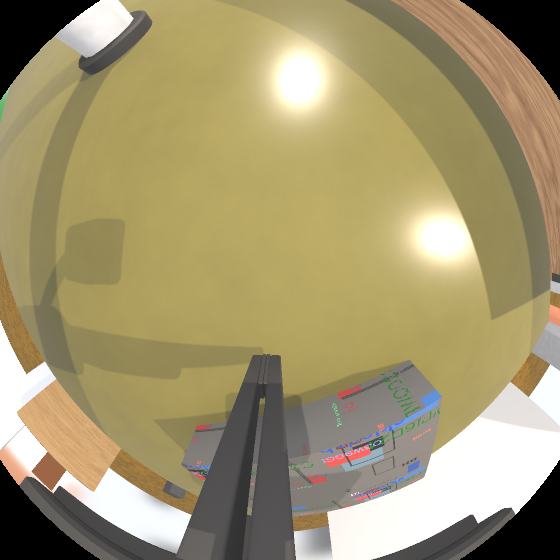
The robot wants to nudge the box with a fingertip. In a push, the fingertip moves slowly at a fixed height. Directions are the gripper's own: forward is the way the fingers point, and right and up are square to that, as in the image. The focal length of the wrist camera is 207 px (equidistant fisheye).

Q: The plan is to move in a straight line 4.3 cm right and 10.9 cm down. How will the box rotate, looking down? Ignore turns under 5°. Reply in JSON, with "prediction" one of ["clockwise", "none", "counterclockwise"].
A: {"prediction": "none"}
